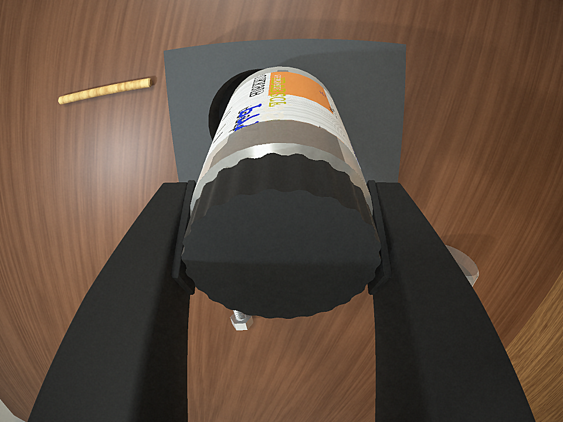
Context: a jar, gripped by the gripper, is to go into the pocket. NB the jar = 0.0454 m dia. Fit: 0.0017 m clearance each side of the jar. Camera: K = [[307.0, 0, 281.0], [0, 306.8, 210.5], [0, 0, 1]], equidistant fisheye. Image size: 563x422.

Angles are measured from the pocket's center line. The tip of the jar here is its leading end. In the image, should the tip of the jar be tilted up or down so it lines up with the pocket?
down
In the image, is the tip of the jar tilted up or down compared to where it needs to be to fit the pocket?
up
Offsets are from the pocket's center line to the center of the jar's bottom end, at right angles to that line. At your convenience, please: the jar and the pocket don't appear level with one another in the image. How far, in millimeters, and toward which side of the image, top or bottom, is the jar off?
Toward the top, 4 mm
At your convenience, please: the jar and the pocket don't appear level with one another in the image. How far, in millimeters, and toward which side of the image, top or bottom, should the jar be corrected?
Toward the bottom, 4 mm
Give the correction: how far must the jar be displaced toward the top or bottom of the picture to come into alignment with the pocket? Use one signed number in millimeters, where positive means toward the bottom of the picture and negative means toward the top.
+4 mm
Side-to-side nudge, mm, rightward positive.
-9 mm
